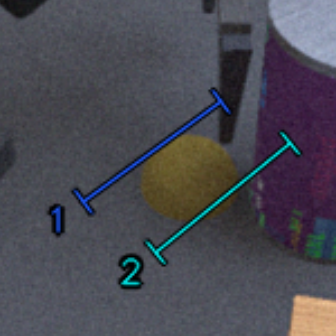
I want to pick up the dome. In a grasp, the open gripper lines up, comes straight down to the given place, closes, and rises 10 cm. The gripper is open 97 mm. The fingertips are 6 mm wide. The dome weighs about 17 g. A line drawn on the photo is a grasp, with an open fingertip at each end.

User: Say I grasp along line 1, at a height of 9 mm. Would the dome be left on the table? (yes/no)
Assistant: yes
